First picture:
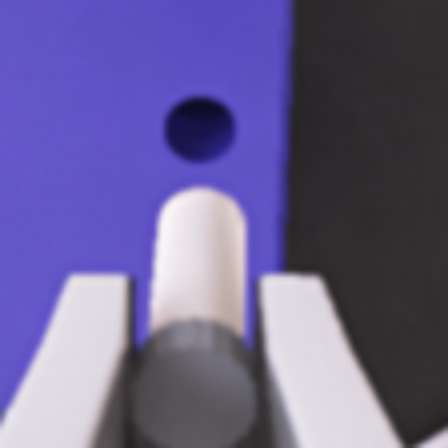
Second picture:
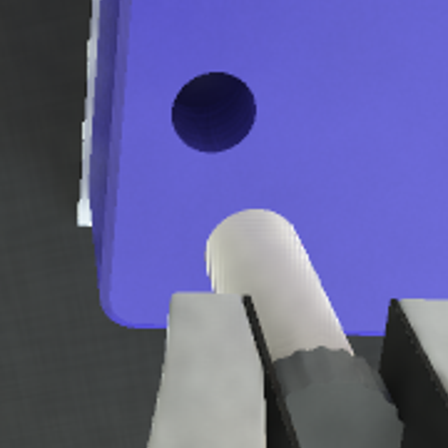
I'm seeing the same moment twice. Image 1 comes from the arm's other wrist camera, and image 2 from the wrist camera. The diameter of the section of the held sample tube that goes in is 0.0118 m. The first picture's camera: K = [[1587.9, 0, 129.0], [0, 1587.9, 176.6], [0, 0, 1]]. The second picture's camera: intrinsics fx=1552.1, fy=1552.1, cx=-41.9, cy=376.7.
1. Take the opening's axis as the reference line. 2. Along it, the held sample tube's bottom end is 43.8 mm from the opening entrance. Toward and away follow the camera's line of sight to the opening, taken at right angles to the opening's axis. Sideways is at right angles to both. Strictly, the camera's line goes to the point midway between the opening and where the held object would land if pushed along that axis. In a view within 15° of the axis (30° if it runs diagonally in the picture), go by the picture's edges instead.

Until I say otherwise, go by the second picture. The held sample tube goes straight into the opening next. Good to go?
Not yet. Move the held sample tube 1.2 mm right and 2.8 mm toward the camera. Then push it straight in.
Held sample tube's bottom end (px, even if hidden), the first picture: (202, 224)
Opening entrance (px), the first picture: (200, 130)
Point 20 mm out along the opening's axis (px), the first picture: (200, 177)
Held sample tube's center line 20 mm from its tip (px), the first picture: (199, 289)
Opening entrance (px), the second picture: (213, 112)
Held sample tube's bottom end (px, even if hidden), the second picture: (250, 250)
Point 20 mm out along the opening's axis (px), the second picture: (230, 160)
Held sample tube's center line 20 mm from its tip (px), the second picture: (279, 320)
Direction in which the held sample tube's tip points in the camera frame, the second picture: [0.01, -0.47, 0.88]
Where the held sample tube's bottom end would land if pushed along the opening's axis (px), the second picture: (211, 132)
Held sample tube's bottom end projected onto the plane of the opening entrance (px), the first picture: (200, 113)

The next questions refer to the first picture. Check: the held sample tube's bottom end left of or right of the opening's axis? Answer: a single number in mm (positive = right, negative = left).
0.1
